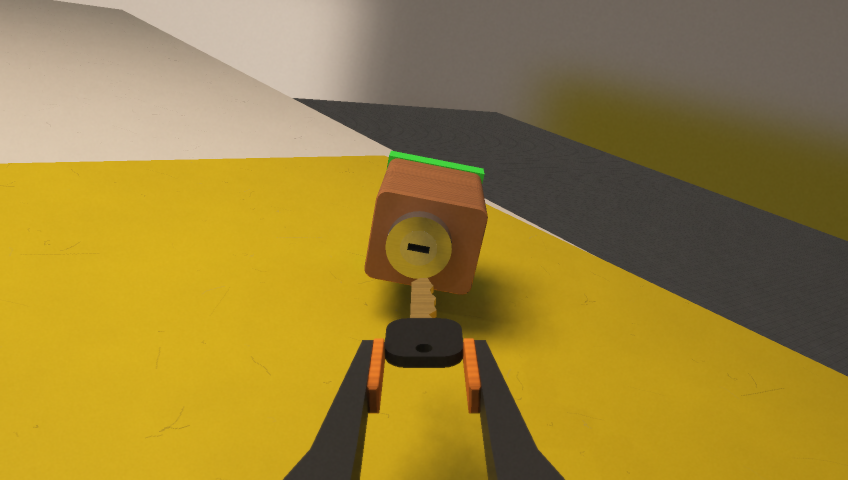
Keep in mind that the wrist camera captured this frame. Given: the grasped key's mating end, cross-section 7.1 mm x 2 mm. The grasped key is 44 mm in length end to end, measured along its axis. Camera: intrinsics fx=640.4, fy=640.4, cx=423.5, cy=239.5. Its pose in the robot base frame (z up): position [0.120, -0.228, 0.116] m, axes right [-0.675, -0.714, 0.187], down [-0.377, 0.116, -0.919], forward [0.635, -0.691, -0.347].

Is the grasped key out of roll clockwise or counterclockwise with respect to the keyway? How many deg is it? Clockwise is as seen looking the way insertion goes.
Counterclockwise, 11°
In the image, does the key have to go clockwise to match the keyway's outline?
Yes.
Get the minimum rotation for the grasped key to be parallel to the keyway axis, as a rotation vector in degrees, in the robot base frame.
[0, 0, -2]
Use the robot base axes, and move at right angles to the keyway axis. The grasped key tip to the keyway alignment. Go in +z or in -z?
-z
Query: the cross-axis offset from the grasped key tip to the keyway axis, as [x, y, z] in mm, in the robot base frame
[1.7, 1.7, -5.0]
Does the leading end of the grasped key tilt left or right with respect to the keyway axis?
Left
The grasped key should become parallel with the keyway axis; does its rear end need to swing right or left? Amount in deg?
Left, 2°
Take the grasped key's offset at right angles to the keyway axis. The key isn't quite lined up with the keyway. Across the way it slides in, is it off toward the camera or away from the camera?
toward
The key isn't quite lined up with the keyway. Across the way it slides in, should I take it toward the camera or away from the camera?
away
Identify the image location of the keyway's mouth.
(418, 248)
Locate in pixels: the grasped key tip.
(424, 281)
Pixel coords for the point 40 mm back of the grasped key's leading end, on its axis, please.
(424, 352)
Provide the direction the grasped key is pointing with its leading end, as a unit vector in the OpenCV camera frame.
[0.00, -0.35, 0.94]
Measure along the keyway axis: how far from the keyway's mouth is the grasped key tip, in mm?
38 mm
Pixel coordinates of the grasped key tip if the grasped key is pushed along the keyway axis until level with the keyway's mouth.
(428, 236)
